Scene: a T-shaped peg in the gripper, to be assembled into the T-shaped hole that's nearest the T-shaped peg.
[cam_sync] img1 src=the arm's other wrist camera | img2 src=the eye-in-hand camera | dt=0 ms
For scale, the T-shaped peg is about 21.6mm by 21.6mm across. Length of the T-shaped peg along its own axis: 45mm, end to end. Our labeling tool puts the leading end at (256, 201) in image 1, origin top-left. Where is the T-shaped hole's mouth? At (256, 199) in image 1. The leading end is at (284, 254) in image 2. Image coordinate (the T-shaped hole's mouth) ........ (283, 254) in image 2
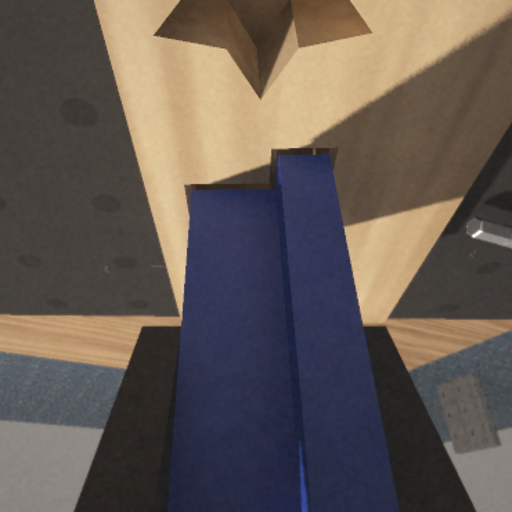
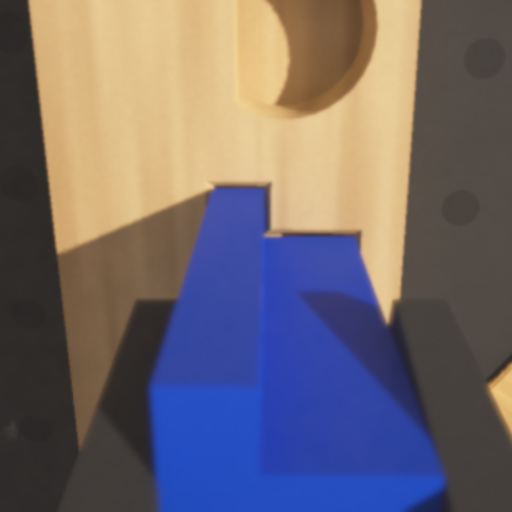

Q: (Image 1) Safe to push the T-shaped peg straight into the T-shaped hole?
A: Yes. It's lined up and straight, so slide it straight in.
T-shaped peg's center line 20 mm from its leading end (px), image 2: (288, 326)
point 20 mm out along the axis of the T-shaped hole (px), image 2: (287, 325)
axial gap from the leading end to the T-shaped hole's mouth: 0.2 mm
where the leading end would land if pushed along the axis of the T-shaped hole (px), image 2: (284, 253)
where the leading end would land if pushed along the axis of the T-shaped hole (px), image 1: (256, 200)
